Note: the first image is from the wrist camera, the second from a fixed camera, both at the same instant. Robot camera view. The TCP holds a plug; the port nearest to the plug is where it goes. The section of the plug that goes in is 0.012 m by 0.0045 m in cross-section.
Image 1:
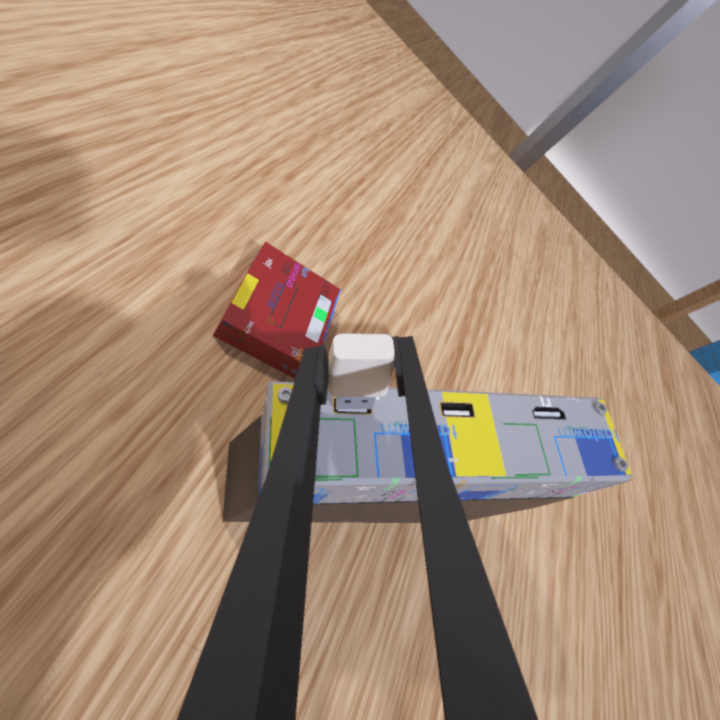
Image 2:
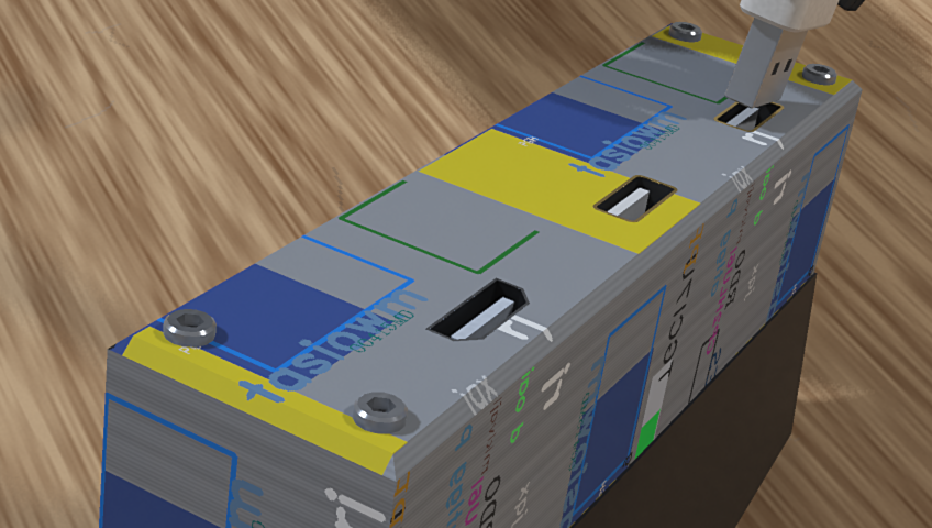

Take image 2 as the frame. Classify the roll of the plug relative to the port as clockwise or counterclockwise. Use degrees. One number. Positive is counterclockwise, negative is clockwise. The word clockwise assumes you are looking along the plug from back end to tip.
-1

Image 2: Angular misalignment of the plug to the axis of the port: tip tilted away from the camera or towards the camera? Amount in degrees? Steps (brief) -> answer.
Tip at (752, 98)
10 mm back along its center line: (778, 31)
If it were straight, that would be at (768, 31)
The difference has a component of 3.0 px away from the camera
At about 2.29 px/mm, that's 3.0 / 2.29 = 1.3 mm
Its back end leans asin(1.3 / 10) = 7° that way, so its tip points towards the camera
So: towards, 7 degrees

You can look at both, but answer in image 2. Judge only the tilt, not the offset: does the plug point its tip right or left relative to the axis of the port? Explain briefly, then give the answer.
Tip at (752, 98)
10 mm back along its center line: (778, 31)
If it were straight, that would be at (768, 31)
The difference has a component of 10.4 px right
At about 7.38 px/mm, that's 10.4 / 7.38 = 1.4 mm
Its back end leans asin(1.4 / 10) = 8° that way, so its tip points left
So: left

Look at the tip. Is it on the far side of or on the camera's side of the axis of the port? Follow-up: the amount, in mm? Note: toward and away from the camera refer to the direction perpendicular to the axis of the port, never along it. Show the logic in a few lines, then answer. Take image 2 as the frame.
Image 2: tip at (752, 98), port at (749, 113)
Image 1: tip at (354, 403), port at (352, 405)
Let g be the gap along the axis, d the offset away from image 2's camera, and s the offset to the right in image 2
s ≈ -0.1 mm
In image 2 it looks 2.1 mm out along the axis: 0.93 g + 0.36 d = 2.1
In image 1 it looks 0.9 mm out along the axis: 0.44 g - 0.69 d + 0.57 s = 0.9
Solving: g = 2.2 mm, d = 0.0 mm
So: 0.0 mm
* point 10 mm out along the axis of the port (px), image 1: (360, 393)
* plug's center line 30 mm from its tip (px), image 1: (363, 350)
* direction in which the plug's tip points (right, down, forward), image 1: [-0.09, 0.56, 0.83]
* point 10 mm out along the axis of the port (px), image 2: (764, 46)
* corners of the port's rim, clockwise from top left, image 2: (715, 120), (748, 95), (782, 106), (750, 131)
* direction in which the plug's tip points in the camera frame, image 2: [-0.30, 0.88, 0.36]
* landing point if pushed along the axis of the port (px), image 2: (749, 113)
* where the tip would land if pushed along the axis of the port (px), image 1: (352, 406)
